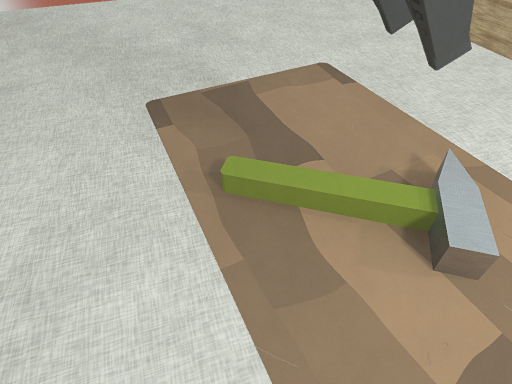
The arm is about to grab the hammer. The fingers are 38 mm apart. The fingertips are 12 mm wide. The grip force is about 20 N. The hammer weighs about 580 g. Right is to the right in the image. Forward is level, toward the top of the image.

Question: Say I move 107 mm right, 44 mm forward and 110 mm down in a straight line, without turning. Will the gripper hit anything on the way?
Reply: No.
